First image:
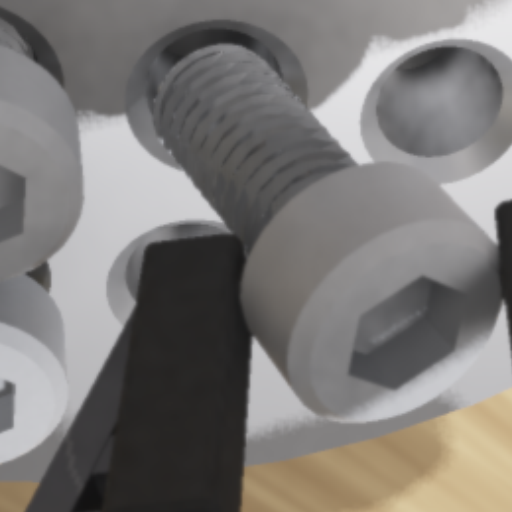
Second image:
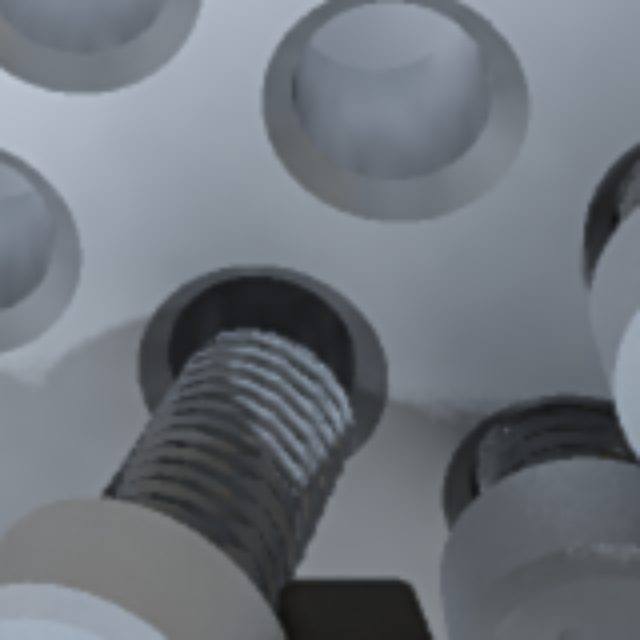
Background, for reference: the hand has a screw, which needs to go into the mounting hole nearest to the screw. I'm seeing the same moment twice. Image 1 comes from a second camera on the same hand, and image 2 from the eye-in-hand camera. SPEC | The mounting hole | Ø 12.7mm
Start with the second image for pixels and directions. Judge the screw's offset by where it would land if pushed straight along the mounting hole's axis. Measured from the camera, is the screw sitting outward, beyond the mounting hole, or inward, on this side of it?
Outward

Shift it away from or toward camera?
Toward

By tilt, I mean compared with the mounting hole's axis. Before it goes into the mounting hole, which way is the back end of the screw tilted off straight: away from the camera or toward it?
The back end is tilted 3° toward the camera.

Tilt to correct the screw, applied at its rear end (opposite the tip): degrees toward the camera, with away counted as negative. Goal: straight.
-3°

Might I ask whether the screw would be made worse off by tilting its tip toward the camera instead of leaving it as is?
No

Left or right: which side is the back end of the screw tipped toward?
Left

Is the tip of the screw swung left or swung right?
It's swung right.
